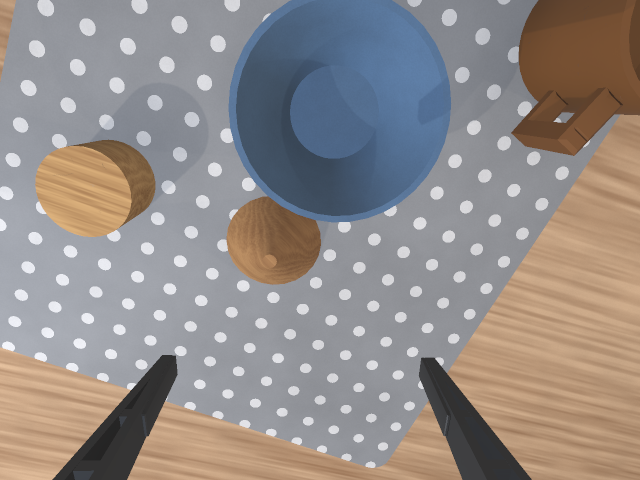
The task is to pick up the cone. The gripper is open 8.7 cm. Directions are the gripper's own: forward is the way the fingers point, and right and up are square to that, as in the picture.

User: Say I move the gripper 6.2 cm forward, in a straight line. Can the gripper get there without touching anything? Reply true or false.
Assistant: true

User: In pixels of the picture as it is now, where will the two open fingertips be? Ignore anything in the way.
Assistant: (215, 287) and (386, 290)
